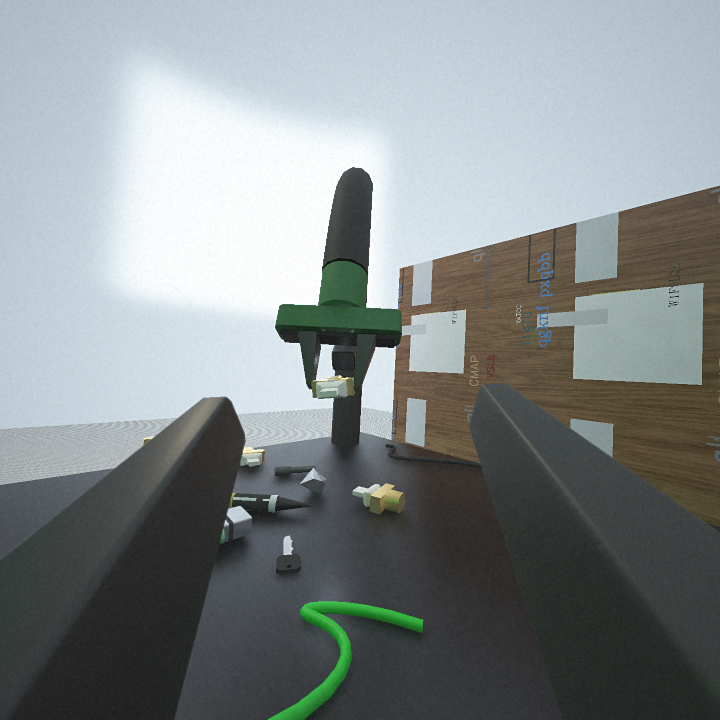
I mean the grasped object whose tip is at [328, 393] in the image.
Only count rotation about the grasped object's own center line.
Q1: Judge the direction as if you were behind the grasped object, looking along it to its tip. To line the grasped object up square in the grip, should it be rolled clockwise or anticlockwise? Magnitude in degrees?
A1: Anticlockwise, 7°
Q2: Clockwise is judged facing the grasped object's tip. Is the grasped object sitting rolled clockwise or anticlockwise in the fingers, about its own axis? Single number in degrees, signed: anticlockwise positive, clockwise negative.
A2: +7
